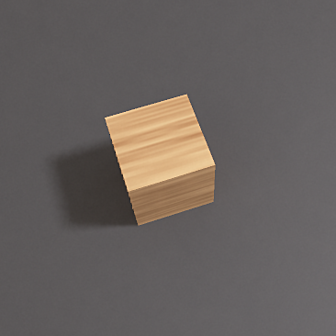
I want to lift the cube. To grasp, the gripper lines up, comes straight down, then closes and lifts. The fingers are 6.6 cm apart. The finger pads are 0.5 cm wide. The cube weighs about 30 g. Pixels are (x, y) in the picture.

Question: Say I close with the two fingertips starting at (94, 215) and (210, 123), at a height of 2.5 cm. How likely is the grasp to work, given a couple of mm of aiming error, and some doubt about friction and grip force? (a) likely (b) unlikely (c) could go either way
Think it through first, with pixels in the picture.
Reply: Way in: clear.
The fingers overlap it by 1.2 cm from their tips.
Width at the pads: 4.2 cm
Once gripped, the pads press on it about 20° from head-on.
Weight: about 30 g
Center of mass: (161, 161), 0.4 cm horizontally from the middle of where it's gripped
The pads can hold that.
Answer: a
